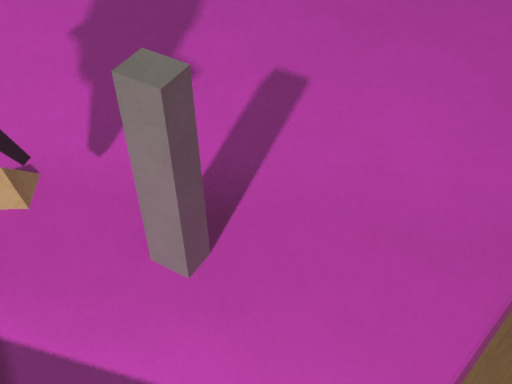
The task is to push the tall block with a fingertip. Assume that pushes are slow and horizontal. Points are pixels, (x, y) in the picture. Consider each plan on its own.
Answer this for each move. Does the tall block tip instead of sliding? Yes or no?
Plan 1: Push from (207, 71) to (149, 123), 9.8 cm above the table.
Yes
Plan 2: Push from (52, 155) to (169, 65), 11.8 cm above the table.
Yes
